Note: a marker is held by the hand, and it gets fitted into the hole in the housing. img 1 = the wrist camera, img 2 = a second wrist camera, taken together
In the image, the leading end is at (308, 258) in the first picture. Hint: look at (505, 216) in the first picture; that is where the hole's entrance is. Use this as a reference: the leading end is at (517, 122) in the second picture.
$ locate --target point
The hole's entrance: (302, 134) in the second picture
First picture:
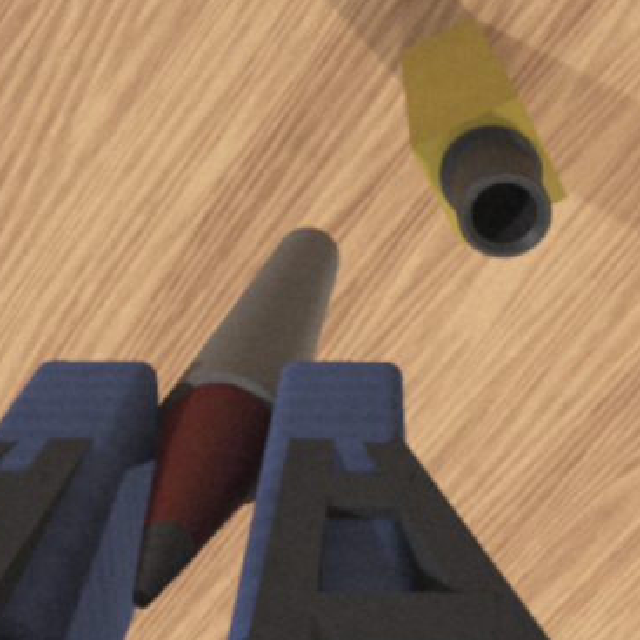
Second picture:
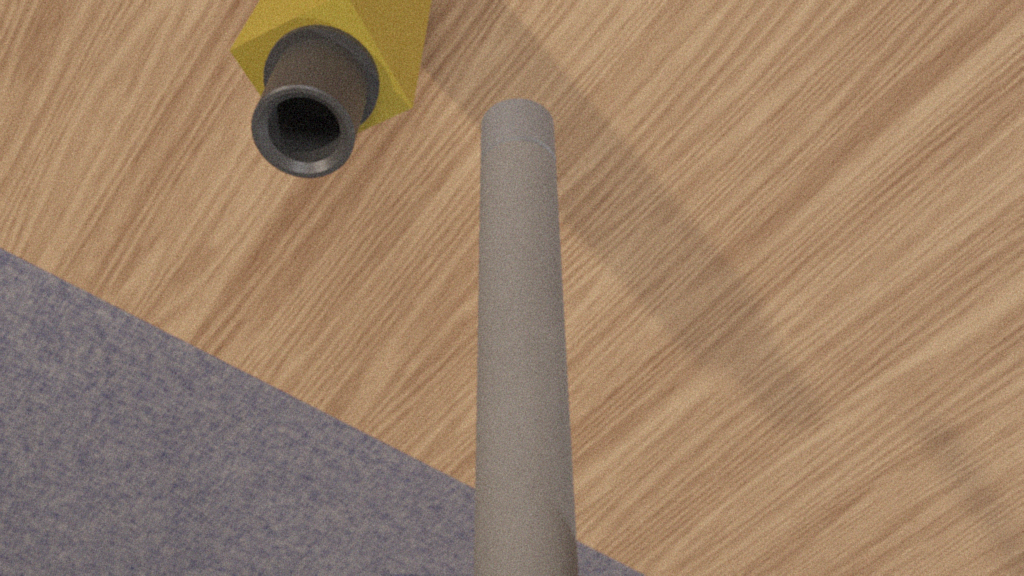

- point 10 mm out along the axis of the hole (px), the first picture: (512, 238)
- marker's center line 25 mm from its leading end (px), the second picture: (519, 233)
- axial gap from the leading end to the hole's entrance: 6 mm
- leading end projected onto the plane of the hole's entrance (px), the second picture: (516, 106)
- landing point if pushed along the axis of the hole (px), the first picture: (310, 243)
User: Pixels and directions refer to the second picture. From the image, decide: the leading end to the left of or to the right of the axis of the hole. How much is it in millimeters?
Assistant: 35 mm right
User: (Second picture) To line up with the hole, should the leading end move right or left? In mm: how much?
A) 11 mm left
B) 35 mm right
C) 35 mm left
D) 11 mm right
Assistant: C
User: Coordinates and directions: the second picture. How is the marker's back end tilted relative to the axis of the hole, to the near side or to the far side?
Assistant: far side
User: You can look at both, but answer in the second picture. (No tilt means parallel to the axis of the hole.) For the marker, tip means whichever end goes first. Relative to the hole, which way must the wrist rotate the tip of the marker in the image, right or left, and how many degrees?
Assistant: Right, 3 degrees
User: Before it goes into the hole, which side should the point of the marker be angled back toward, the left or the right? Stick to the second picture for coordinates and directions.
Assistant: It should be angled back toward the right.
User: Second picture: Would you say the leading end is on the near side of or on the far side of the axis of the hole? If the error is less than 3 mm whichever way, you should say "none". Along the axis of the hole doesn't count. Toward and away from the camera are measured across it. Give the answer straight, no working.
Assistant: near side
